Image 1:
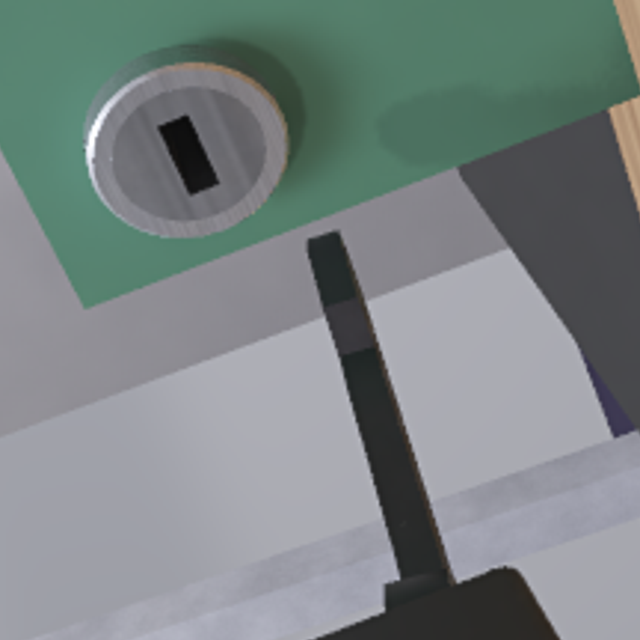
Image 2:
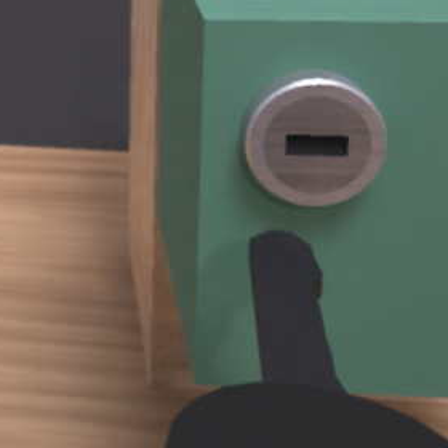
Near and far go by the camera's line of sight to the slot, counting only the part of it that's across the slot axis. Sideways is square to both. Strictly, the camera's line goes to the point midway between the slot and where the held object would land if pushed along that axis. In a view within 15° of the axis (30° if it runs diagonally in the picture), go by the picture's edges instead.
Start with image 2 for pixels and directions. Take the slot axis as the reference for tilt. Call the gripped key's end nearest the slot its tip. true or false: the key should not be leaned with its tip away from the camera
true
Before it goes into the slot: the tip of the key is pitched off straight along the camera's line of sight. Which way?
Away from the lens
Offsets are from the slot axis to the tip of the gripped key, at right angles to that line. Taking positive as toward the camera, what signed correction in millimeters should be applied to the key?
+4 mm
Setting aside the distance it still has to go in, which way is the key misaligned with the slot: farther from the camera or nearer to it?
Farther
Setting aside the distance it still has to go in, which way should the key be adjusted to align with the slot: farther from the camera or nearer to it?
Nearer
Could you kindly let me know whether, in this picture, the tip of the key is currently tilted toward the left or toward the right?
The tip is tilted toward the right.
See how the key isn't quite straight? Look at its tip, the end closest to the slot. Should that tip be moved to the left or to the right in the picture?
Left
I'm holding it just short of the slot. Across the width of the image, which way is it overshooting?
To the left.
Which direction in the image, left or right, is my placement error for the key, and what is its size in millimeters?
Left, 9 mm
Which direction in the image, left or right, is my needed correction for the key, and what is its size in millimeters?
Right, 9 mm
